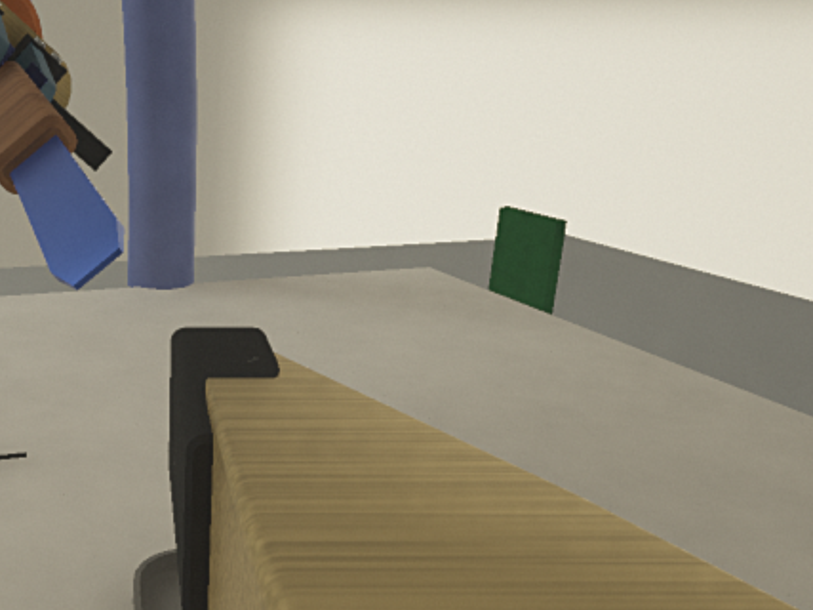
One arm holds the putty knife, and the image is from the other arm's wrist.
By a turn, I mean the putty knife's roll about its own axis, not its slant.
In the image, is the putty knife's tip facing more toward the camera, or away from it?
Toward
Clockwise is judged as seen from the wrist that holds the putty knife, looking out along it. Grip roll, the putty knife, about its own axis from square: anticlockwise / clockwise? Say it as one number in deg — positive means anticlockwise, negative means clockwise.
+9
